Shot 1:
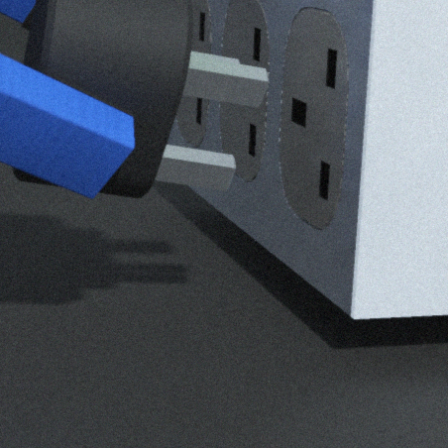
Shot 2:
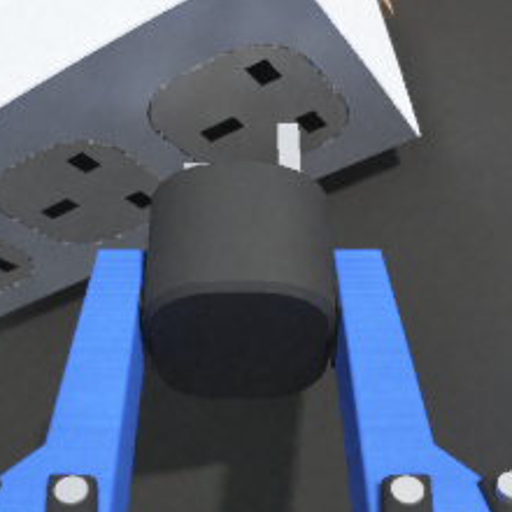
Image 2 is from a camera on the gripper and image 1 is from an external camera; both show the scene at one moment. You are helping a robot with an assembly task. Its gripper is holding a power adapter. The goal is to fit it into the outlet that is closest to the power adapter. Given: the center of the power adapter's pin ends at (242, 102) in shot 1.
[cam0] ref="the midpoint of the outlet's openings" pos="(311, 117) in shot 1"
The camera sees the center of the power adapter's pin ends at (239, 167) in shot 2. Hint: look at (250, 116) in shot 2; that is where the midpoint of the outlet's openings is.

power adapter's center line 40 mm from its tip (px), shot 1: (47, 69)
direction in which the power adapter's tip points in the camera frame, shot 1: [0.97, 0.13, 0.21]
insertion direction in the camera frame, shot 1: [0.97, -0.04, 0.23]
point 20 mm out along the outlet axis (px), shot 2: (264, 192)
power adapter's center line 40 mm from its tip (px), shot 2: (239, 336)
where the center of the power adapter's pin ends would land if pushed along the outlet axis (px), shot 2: (230, 116)
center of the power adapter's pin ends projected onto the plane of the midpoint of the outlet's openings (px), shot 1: (306, 101)
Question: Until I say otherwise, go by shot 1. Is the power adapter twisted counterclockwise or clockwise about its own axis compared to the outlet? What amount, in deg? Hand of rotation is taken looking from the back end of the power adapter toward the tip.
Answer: clockwise, 31°
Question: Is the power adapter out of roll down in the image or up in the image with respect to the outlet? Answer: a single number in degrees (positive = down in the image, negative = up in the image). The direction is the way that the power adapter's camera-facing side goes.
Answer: 31
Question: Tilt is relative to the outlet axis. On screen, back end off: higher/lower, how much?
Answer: Higher, 9°
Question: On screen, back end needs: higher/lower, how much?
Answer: Lower, 9°
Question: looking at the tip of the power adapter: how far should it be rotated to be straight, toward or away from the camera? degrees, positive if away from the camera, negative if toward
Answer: +2°
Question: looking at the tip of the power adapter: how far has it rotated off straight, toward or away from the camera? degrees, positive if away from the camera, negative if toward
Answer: -2°
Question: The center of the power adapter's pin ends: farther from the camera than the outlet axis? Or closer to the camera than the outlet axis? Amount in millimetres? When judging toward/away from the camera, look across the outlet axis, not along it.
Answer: farther, 3.1 mm
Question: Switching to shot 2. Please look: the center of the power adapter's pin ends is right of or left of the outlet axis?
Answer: left
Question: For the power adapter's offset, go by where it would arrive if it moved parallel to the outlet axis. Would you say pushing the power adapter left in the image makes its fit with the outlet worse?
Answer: Yes
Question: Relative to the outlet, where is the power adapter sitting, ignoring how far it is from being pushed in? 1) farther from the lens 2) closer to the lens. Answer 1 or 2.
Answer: 2
